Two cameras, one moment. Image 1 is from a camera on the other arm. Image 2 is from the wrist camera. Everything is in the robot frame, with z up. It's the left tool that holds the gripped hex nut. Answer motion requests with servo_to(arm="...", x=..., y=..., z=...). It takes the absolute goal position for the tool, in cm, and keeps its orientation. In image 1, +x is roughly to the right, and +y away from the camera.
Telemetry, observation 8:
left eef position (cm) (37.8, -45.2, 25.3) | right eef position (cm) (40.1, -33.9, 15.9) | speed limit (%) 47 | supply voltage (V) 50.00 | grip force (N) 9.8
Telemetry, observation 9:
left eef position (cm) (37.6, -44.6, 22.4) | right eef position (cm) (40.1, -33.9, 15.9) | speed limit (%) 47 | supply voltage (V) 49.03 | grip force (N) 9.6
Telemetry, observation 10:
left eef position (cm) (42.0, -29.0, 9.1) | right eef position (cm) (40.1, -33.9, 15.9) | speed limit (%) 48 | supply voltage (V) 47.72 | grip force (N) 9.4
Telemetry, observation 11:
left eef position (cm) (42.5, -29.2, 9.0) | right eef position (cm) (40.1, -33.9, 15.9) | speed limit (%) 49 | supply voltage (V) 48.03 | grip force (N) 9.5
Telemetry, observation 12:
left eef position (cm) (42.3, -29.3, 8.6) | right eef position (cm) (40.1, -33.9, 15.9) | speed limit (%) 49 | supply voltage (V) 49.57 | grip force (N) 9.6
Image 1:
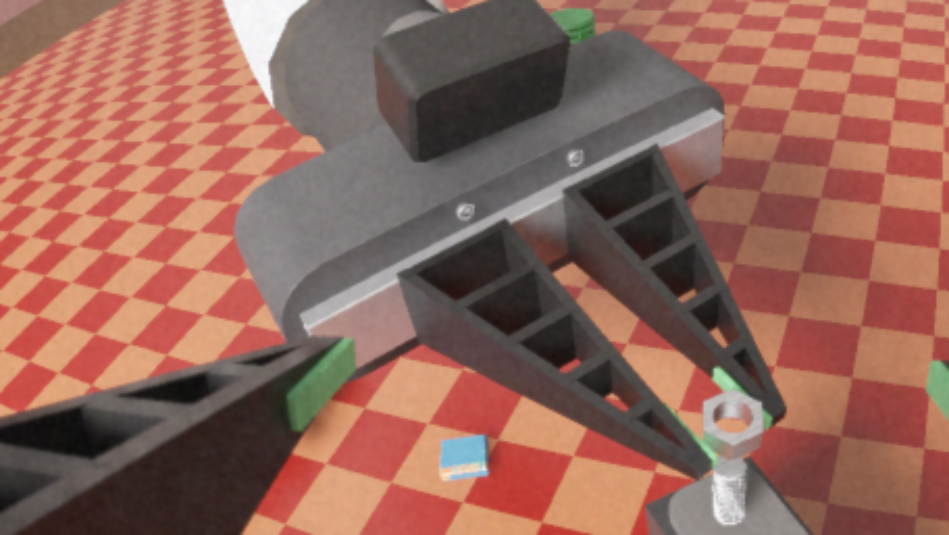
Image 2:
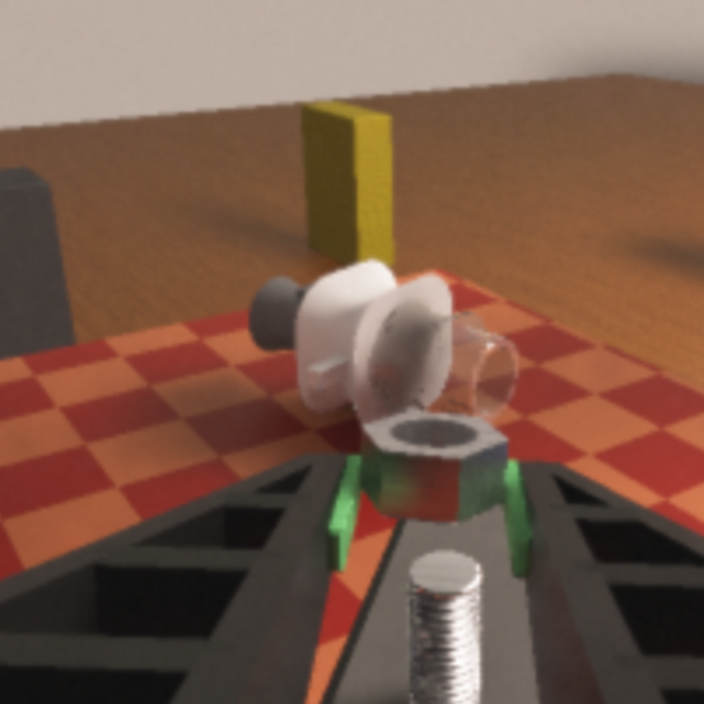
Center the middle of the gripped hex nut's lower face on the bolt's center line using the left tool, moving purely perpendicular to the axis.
servo_to(arm="left", x=42.2, y=-29.4, z=8.6)
